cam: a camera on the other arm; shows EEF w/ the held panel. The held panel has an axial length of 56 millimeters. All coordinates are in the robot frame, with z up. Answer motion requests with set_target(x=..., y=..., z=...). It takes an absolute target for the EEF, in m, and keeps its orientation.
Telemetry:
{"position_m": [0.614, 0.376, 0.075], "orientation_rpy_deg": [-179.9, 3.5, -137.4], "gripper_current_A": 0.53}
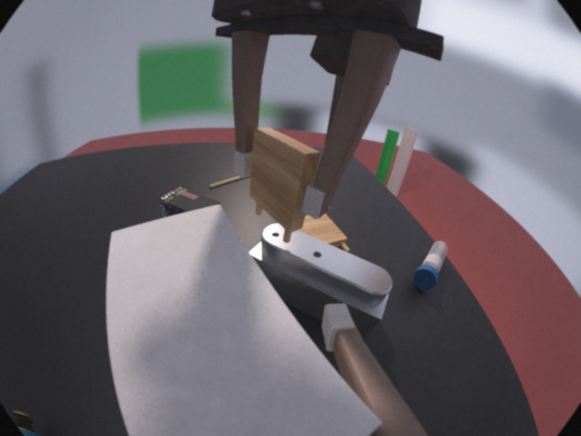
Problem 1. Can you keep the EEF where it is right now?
set_target(x=0.614, y=0.376, z=0.075)
